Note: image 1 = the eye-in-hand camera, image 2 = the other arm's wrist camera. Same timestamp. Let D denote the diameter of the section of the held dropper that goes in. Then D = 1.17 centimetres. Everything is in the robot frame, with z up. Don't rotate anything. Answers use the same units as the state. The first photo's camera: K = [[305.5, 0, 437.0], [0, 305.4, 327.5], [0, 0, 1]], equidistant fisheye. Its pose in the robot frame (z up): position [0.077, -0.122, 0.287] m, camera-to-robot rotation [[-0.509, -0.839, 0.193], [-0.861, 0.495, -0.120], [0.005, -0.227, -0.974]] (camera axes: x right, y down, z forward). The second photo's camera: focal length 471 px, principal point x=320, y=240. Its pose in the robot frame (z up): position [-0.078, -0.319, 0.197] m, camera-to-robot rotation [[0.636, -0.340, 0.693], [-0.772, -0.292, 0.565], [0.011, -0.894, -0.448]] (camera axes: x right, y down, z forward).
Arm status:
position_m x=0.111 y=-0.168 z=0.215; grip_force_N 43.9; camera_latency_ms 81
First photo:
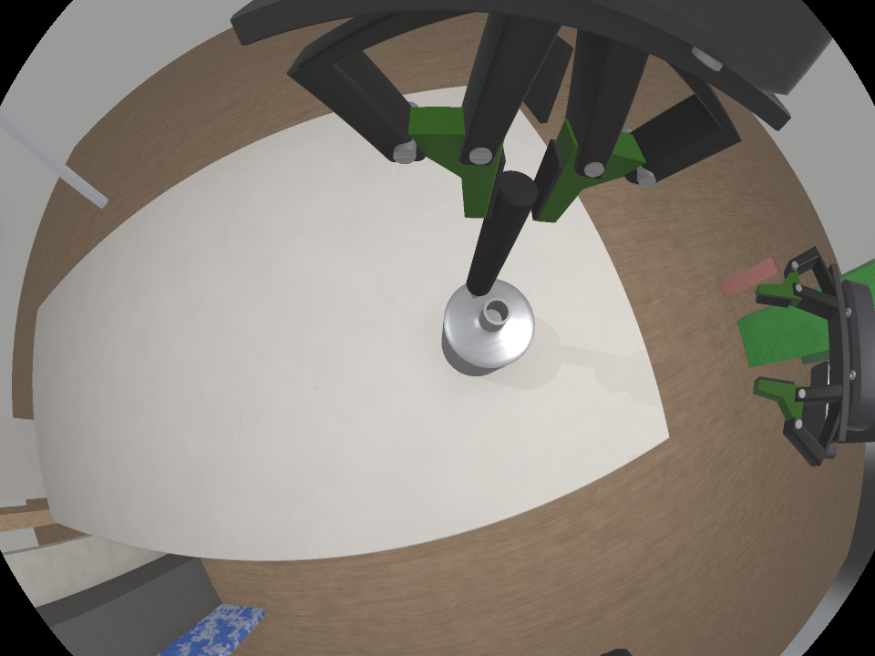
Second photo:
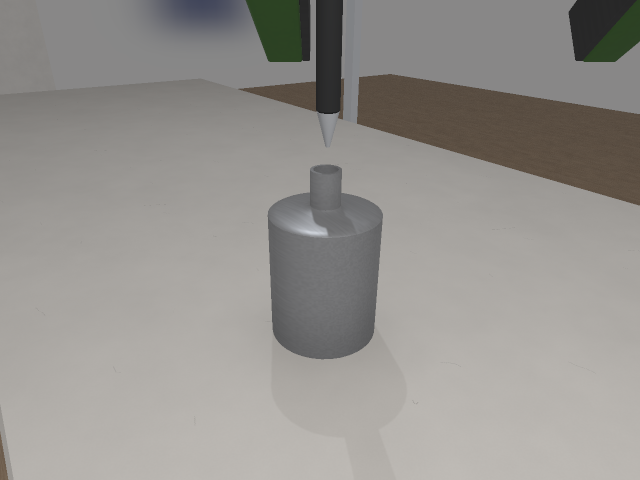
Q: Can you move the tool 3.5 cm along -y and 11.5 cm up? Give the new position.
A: x=0.111 y=-0.203 z=0.330
